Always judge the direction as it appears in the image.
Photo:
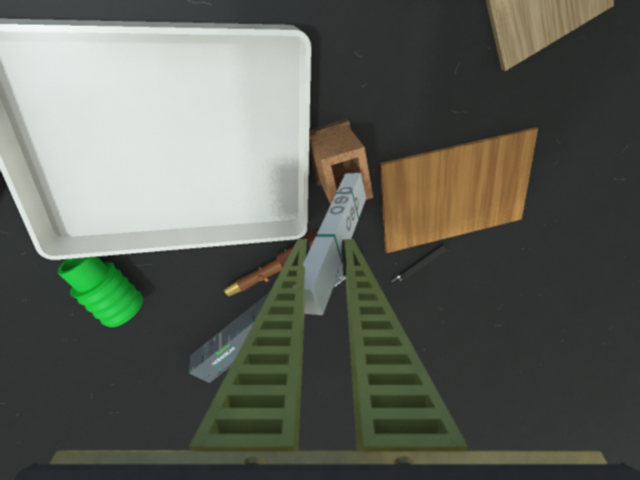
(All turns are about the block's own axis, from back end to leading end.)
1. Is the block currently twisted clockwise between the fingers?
No
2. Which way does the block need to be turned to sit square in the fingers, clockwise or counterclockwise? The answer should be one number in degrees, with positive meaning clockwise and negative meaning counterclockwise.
15
